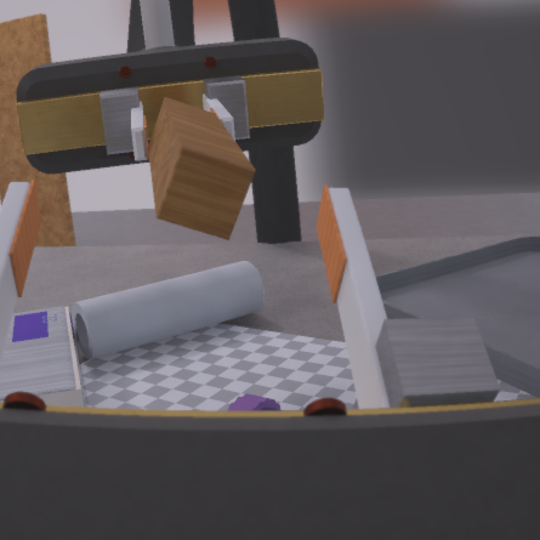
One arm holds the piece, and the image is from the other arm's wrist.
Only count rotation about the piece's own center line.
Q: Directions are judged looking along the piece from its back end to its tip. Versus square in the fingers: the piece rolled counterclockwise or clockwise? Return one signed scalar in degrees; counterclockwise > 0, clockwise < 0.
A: 25

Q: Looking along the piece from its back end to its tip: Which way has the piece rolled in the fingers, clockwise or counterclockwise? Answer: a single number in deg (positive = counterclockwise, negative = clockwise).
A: 25
